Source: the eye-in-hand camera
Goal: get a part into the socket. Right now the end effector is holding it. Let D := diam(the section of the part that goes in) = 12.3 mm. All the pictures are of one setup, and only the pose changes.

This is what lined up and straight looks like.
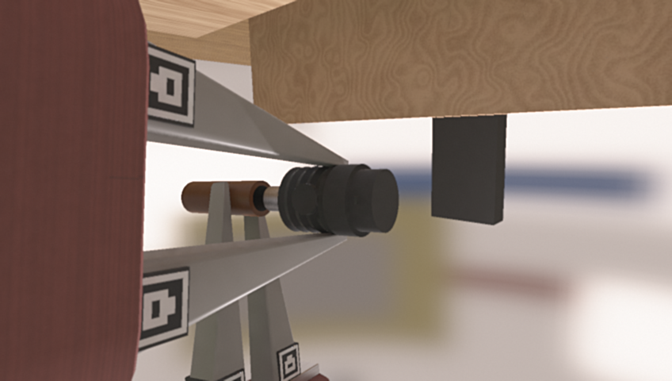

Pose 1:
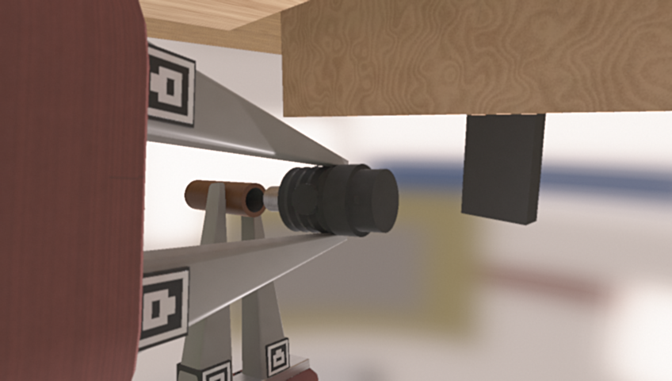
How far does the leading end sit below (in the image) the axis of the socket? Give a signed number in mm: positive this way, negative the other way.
-1.5
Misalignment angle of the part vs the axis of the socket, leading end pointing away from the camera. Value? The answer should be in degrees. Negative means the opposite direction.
-4.6
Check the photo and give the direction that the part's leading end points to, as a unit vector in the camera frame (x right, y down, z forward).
[-0.85, 0.00, 0.53]

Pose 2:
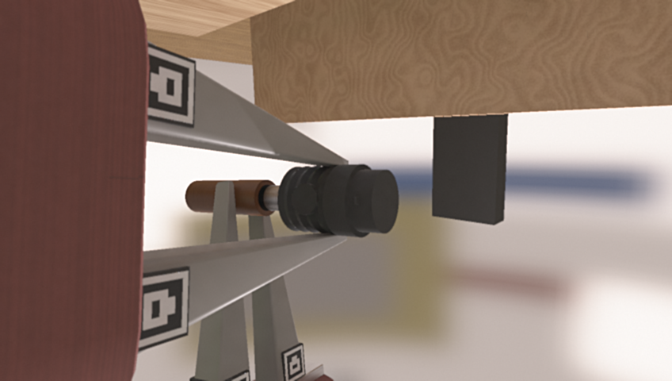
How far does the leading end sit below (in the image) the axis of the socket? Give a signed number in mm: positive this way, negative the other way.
0.0
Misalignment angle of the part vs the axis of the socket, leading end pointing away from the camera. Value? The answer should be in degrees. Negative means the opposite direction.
0.0
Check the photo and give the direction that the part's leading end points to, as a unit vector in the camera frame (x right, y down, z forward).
[-0.85, -0.01, 0.53]

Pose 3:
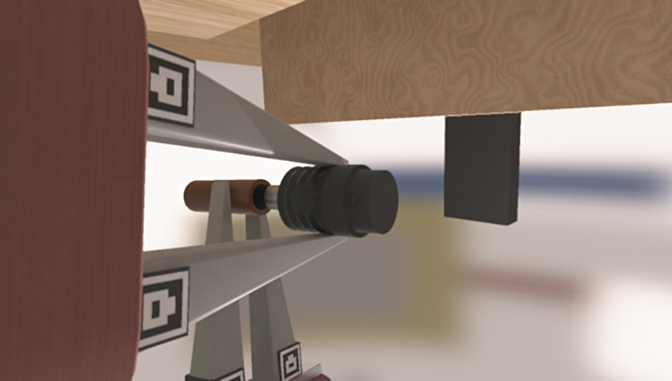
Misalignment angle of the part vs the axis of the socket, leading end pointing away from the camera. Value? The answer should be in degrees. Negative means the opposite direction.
-0.2
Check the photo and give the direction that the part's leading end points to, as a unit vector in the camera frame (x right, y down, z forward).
[-0.83, -0.02, 0.55]

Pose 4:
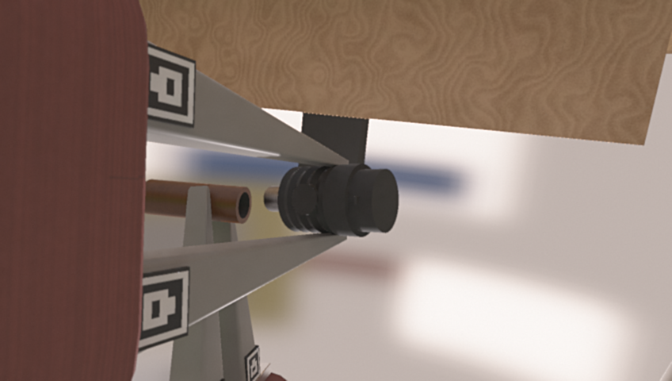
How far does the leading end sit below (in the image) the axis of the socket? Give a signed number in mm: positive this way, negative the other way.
-4.4
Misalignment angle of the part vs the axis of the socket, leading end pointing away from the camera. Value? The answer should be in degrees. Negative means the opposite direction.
21.4
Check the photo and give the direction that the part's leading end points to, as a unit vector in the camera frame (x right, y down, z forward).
[-0.85, 0.00, 0.53]

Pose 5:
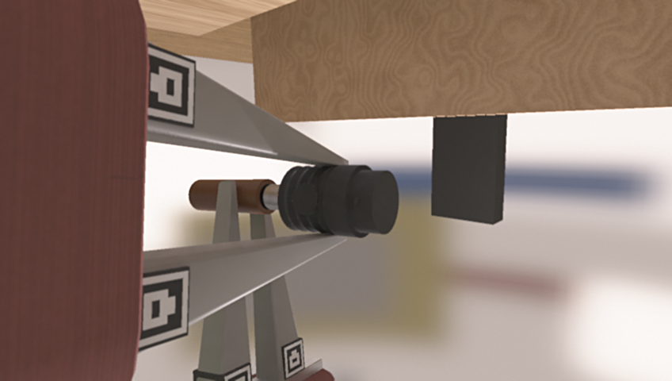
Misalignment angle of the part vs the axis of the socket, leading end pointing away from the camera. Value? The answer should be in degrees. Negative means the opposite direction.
-0.1
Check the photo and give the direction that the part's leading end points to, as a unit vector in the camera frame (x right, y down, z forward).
[-0.85, -0.03, 0.53]

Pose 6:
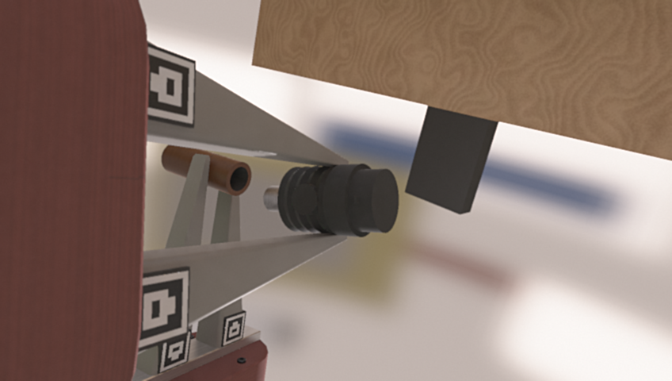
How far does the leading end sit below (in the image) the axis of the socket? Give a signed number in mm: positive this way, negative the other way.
3.9
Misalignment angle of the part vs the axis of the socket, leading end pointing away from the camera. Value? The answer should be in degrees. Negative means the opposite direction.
6.3
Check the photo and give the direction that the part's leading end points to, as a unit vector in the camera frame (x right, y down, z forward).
[-0.85, 0.00, 0.53]
